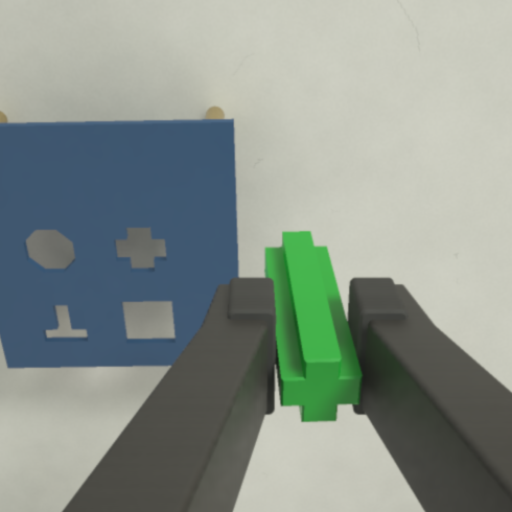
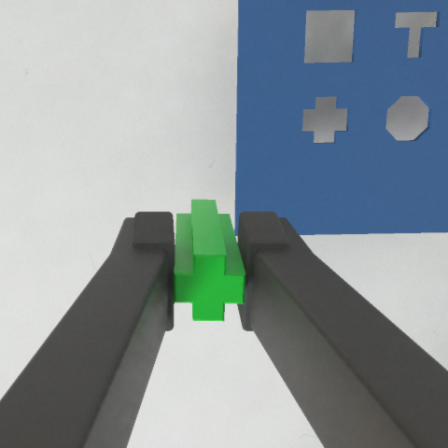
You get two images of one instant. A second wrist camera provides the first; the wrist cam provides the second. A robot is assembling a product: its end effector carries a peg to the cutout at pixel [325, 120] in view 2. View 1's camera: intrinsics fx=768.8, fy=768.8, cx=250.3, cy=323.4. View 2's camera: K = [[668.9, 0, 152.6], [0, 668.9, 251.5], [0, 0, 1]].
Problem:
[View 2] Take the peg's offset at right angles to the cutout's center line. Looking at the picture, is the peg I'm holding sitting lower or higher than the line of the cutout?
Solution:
lower
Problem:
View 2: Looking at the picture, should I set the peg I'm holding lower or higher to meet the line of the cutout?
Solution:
higher
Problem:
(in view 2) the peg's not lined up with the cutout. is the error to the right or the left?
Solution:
to the left
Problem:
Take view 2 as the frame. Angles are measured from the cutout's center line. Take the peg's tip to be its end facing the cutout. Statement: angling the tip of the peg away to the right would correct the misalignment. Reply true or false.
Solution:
false
